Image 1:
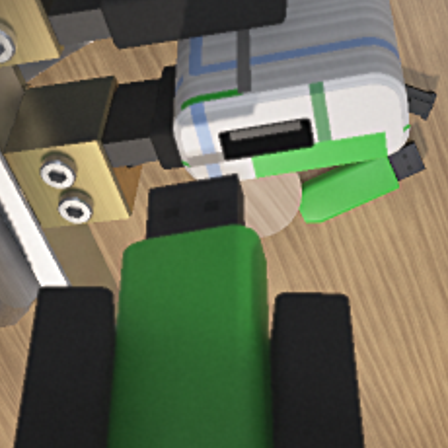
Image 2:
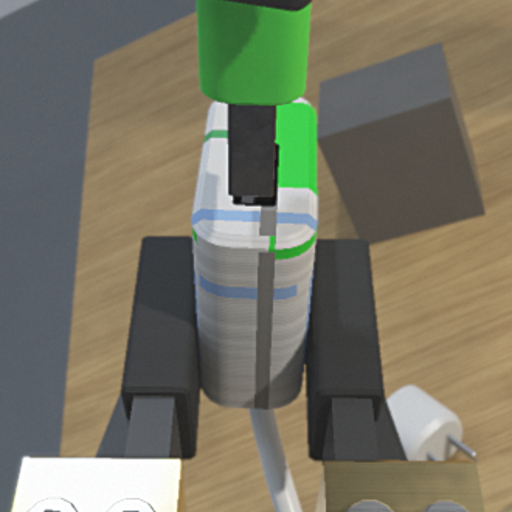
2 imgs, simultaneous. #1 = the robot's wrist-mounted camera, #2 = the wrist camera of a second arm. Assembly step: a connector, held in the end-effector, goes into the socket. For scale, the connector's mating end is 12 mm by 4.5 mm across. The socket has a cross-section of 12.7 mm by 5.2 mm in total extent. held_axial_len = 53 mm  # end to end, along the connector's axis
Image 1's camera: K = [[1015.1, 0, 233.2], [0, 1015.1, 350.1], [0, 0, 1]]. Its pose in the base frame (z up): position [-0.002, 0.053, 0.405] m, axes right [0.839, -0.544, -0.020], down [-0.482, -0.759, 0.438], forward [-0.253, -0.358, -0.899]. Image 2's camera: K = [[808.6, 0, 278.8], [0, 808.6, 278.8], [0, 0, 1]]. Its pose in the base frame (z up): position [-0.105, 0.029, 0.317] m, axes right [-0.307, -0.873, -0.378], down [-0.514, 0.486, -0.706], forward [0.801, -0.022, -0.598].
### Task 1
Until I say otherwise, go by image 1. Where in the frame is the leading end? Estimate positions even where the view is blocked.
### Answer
(196, 192)

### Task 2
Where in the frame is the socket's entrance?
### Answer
(266, 139)

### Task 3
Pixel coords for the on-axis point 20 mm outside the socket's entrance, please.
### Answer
(271, 243)

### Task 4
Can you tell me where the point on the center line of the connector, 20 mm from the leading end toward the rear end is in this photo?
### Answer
(193, 305)

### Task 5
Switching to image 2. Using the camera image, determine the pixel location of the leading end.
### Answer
(252, 162)

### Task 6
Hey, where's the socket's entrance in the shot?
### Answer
(256, 172)

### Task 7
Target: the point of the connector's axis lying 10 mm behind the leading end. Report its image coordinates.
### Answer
(253, 77)

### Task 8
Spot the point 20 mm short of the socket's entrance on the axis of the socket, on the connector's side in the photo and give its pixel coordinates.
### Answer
(260, 16)

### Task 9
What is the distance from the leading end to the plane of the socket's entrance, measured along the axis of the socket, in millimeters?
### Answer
9 mm

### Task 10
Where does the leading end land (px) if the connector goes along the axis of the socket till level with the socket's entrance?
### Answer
(251, 224)

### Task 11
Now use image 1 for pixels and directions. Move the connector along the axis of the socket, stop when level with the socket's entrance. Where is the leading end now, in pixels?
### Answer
(197, 150)

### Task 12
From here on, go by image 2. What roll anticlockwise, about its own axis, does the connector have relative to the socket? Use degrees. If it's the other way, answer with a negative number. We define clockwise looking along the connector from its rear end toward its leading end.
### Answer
1.2

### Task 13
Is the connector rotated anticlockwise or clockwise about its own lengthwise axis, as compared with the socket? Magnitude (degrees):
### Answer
anticlockwise, 1.2 degrees

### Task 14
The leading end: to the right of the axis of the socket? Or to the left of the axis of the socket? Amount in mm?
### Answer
left, 1 mm

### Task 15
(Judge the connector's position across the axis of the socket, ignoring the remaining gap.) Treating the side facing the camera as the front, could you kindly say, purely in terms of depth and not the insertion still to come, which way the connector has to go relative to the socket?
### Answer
Toward the back

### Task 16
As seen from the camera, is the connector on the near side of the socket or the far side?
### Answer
near

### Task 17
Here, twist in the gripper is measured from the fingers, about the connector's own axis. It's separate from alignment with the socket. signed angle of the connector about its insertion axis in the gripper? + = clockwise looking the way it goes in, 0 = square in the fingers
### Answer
-15.3°

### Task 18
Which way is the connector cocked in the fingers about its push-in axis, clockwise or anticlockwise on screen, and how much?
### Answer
anticlockwise, 15.3°

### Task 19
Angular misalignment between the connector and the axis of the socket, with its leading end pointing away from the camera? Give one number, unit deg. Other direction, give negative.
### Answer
0.0
